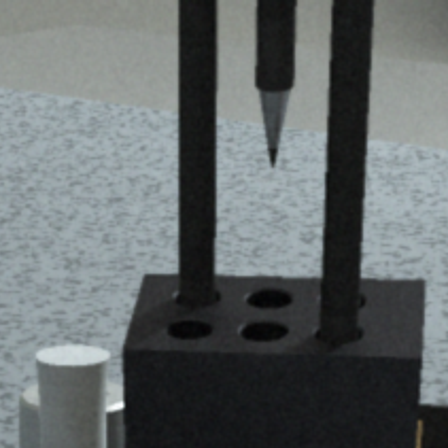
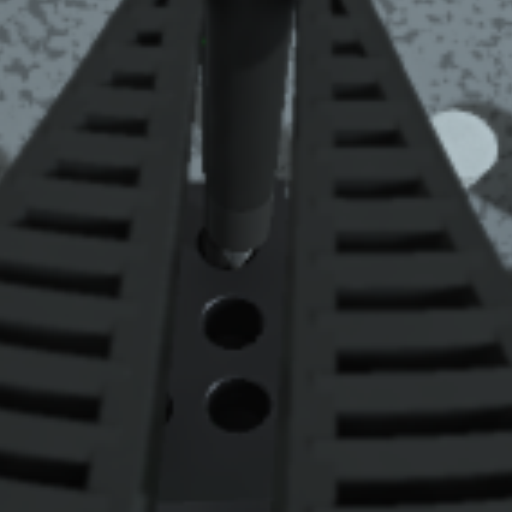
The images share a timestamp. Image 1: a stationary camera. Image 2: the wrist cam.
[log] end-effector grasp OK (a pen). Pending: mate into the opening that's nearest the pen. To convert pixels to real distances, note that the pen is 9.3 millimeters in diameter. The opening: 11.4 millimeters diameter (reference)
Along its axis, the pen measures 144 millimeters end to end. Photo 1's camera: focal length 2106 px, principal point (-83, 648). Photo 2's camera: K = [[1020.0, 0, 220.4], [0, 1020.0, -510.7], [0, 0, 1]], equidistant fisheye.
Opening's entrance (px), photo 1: (269, 298)
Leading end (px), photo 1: (272, 166)
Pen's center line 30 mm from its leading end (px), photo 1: (275, 45)
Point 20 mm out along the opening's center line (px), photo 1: (270, 224)
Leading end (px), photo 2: (236, 267)
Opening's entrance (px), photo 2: (232, 321)
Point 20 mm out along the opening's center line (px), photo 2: (234, 293)
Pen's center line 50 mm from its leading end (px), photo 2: (243, 145)
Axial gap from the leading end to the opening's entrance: 35.0 mm
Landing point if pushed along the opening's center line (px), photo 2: (233, 322)
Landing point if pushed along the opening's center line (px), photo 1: (269, 298)
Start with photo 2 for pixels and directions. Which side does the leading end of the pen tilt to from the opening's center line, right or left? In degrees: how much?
0°
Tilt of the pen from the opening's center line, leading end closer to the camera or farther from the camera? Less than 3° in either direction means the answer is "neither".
neither
